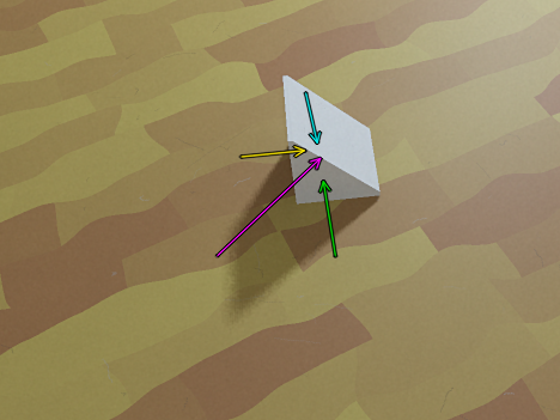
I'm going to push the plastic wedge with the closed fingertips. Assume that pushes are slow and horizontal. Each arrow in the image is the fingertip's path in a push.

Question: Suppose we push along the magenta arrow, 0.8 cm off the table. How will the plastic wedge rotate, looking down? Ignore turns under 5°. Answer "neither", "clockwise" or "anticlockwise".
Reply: anticlockwise
